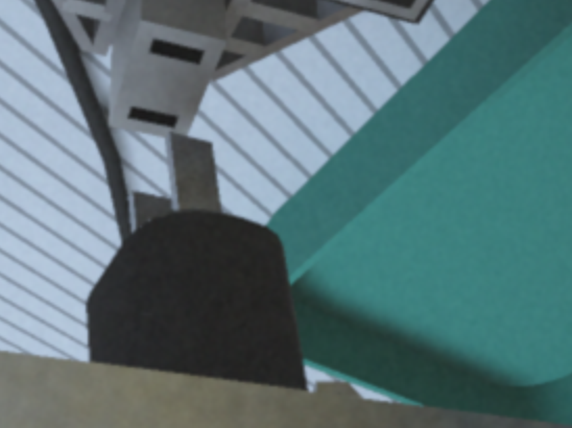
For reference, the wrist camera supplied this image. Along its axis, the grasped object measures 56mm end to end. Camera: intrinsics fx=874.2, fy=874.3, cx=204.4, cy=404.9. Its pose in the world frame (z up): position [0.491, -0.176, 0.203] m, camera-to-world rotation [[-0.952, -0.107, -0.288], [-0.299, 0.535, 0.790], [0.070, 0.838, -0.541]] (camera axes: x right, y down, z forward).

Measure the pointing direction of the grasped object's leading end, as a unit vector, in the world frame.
[0.08, -0.13, -0.99]
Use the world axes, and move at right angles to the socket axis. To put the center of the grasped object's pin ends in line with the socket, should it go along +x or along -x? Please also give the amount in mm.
+x, 0.9 mm
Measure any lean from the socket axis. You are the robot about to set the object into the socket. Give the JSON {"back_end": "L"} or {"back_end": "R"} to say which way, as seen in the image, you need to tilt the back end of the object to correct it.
{"back_end": "L"}
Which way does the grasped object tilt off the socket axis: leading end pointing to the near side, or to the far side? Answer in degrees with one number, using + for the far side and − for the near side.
-2
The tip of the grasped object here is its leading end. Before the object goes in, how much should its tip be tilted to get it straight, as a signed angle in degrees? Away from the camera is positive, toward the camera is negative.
+2°
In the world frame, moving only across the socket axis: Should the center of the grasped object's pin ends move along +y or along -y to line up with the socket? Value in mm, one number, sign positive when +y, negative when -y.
-1.4
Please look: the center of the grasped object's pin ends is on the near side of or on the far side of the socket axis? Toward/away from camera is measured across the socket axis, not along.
far side
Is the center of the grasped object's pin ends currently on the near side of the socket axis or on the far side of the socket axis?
far side
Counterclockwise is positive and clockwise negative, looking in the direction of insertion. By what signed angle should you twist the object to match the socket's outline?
+9°
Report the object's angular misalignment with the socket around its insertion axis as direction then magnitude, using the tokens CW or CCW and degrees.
CW 9
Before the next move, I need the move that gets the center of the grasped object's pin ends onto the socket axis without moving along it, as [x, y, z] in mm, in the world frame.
[0.9, -1.4, 0.2]
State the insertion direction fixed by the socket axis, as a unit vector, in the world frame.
[-0.01, -0.12, -0.99]
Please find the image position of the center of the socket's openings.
(164, 85)
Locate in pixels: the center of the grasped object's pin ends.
(168, 168)
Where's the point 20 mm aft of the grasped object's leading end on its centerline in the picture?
(182, 291)
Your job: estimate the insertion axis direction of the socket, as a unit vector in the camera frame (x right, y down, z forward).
[-0.02, -0.89, 0.45]
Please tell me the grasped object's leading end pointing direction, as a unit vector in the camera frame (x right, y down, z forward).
[-0.11, -0.91, 0.41]
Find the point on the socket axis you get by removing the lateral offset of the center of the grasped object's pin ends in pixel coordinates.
(164, 160)
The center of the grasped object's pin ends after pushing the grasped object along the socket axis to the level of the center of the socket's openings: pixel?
(168, 94)
